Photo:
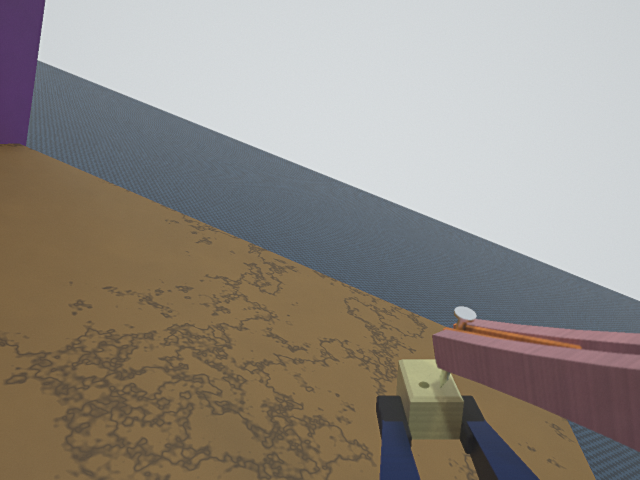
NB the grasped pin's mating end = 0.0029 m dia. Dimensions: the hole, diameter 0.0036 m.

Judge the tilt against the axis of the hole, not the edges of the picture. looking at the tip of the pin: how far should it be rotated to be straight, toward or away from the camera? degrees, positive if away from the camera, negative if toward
-8°
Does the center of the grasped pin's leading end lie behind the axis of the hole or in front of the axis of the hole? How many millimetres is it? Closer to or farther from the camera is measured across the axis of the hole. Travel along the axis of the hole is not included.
In front, 0.2 mm
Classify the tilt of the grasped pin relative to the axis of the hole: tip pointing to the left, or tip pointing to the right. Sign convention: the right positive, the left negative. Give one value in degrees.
-9
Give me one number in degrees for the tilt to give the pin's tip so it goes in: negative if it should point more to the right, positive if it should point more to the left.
-9°
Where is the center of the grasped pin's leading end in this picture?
(440, 387)
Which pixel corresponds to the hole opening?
(424, 384)
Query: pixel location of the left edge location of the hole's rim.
(418, 383)
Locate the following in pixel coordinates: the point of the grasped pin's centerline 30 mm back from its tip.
(464, 314)
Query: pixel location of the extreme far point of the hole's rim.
(424, 381)
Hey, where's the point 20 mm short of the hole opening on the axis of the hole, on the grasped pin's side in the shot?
(428, 331)
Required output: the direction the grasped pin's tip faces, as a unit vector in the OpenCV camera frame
[-0.11, 0.87, 0.48]
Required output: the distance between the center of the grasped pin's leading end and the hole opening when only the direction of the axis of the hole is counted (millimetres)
0.3 mm
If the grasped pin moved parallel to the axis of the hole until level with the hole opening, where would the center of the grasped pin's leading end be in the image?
(440, 388)
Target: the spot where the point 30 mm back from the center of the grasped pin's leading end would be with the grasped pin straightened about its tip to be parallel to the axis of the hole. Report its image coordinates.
(449, 304)
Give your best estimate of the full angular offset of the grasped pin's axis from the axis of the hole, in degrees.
12°
